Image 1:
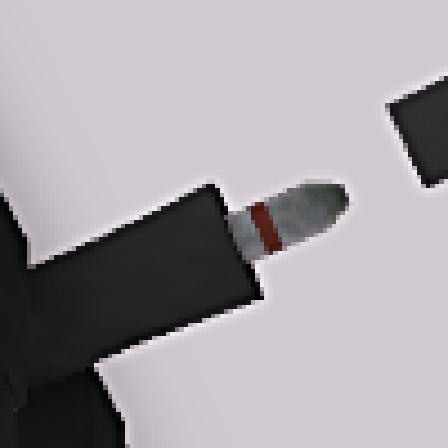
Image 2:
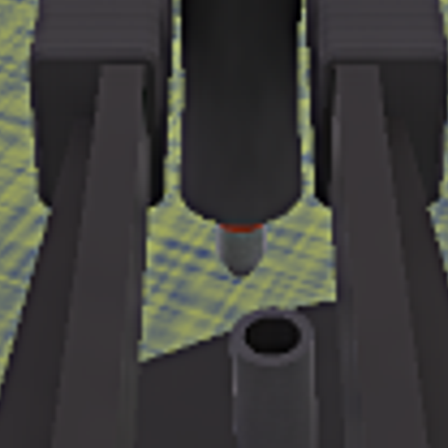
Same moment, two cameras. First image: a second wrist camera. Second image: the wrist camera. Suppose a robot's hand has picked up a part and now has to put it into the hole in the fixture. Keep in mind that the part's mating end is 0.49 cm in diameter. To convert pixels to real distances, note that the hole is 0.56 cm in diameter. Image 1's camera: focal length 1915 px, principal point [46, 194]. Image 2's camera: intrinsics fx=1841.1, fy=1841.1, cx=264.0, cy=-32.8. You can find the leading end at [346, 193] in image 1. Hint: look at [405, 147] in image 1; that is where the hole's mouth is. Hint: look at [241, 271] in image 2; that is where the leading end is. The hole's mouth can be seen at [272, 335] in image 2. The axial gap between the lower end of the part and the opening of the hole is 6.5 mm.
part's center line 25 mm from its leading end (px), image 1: [97, 300]
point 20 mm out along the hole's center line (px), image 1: [201, 242]
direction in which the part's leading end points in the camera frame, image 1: [0.90, -0.40, -0.17]
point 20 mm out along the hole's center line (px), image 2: [266, 177]
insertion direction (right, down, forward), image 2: [0.03, 0.84, 0.54]
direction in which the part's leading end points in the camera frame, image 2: [0.00, 0.84, 0.54]
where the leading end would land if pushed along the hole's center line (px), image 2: [243, 320]
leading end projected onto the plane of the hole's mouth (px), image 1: [412, 162]
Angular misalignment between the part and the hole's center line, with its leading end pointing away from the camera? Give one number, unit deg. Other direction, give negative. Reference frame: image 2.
0
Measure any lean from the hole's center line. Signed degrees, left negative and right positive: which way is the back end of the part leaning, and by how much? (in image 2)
+2°
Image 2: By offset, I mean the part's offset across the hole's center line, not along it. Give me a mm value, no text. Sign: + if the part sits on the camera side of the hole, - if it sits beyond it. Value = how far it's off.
-2.4
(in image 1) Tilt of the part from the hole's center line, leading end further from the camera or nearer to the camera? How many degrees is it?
further, 1°
